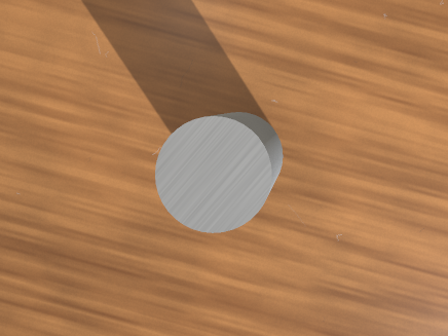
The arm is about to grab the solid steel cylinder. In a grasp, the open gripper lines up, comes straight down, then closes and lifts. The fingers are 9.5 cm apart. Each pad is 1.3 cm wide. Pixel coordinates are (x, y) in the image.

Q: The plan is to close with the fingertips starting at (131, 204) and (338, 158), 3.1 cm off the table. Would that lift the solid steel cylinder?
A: Yes
